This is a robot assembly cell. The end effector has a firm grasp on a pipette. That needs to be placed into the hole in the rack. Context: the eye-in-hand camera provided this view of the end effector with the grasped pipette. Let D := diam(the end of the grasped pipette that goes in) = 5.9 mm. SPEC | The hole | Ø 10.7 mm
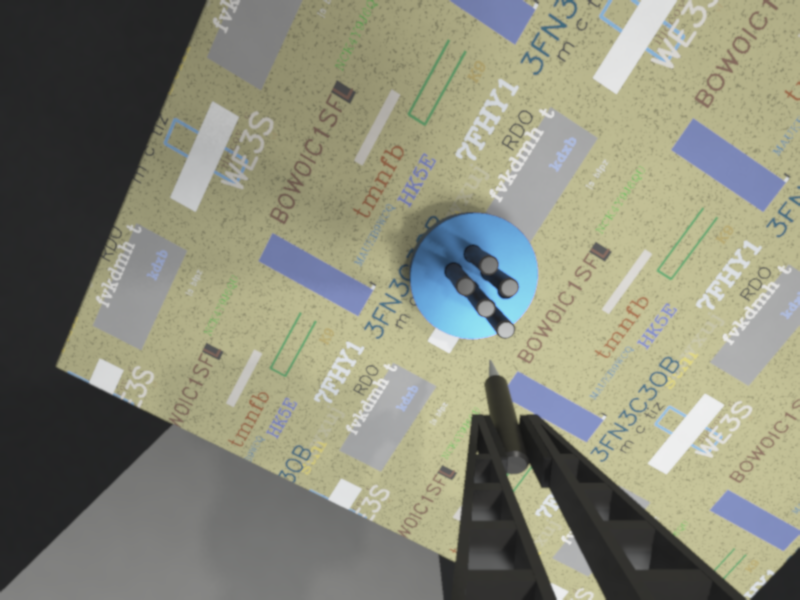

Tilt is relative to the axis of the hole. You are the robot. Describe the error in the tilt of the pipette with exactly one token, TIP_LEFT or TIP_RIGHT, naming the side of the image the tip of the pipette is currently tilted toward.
TIP_RIGHT

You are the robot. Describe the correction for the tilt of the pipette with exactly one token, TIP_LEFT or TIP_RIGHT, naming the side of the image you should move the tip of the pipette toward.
TIP_LEFT

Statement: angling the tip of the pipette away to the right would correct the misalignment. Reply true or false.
false

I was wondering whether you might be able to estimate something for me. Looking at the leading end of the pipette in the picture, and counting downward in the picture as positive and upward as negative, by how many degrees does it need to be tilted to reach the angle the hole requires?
+9°

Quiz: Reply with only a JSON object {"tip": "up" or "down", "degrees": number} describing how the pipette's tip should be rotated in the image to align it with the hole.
{"tip": "down", "degrees": 9}

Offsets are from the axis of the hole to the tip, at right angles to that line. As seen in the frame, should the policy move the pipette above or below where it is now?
Above

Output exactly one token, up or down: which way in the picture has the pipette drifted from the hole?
down

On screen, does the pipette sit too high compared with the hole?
No

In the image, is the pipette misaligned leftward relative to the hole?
Yes

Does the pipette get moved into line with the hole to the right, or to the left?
right

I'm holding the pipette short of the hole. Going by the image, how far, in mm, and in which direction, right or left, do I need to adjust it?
20.7 mm, right
